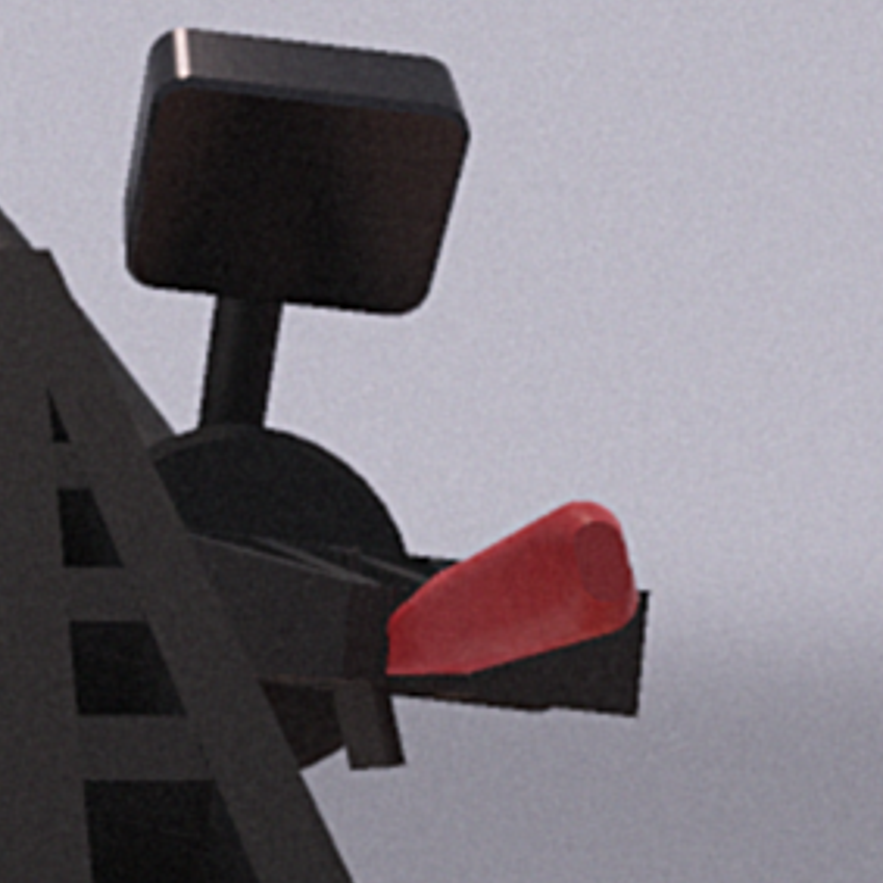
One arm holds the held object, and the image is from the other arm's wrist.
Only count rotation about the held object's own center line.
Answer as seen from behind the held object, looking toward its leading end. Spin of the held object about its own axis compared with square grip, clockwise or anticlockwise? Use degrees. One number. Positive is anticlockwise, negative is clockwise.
-17
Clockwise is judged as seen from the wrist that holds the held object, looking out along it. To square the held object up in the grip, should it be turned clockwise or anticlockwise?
Anticlockwise
